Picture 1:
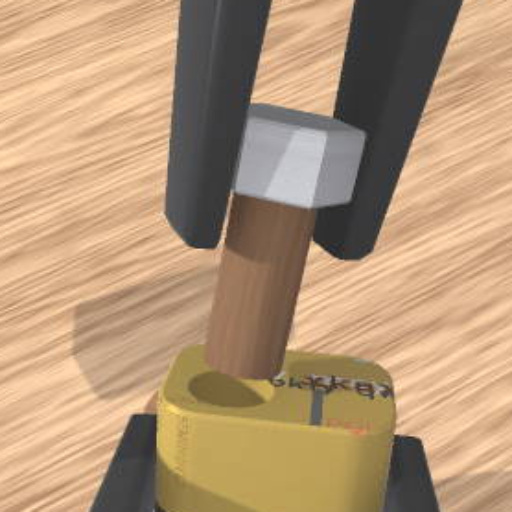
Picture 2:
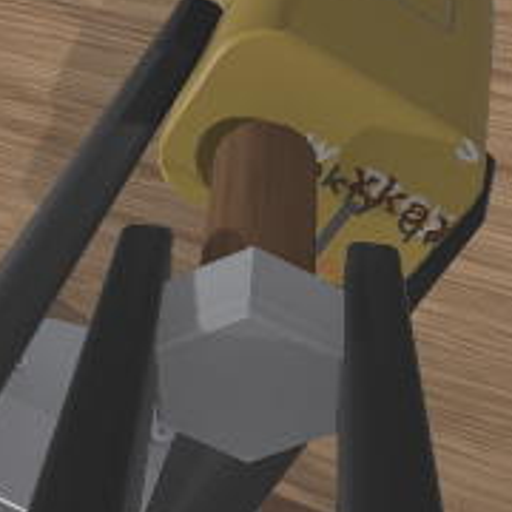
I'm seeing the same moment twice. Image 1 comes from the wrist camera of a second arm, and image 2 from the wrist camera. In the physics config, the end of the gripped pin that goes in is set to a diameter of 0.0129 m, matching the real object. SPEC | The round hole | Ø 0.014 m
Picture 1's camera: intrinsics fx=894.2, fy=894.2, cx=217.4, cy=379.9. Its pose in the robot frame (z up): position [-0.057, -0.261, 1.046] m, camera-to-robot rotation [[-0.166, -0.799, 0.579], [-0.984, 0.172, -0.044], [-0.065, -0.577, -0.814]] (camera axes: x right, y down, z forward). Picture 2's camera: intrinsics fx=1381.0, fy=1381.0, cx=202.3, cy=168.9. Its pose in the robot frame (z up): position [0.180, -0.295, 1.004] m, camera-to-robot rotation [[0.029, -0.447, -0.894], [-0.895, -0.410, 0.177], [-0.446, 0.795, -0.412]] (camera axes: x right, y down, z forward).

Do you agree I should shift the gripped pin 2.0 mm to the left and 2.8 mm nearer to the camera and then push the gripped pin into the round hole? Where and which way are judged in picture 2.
No. That move goes the wrong way. Swing the gripped pin's rear end 7 degrees to the left, pivoting on its tip. Move the gripped pin 2.0 mm to the left and 2.8 mm further from the camera. Then slide it straight in.
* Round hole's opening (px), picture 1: [231, 388]
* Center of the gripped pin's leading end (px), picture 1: [242, 362]
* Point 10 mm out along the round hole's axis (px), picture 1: [234, 330]
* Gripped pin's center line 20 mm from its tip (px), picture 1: [266, 244]
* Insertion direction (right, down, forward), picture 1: [-0.05, 0.91, 0.42]
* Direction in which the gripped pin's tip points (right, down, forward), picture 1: [-0.18, 0.90, 0.41]
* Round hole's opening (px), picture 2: [249, 163]
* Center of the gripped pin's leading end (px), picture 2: [265, 164]
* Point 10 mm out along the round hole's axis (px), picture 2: [234, 208]
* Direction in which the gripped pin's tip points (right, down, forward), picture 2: [0.08, -0.59, 0.80]
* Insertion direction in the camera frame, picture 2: [0.20, -0.55, 0.81]
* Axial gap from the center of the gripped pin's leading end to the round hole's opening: 3.2 mm
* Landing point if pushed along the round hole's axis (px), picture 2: [270, 150]
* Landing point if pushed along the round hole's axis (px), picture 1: [240, 380]
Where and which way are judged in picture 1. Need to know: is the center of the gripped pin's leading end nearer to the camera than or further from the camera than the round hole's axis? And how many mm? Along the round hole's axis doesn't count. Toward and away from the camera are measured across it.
3.1 mm further
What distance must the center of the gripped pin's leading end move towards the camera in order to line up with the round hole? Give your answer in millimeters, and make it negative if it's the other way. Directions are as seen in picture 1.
3.1
